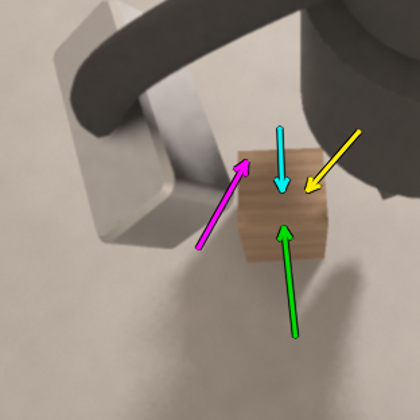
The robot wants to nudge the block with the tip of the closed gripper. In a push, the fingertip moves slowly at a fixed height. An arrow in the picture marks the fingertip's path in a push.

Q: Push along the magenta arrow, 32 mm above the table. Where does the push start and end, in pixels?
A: From (198, 247) to (246, 162)

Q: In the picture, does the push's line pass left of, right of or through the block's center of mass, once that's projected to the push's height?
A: Left of it

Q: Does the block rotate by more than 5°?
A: Yes.
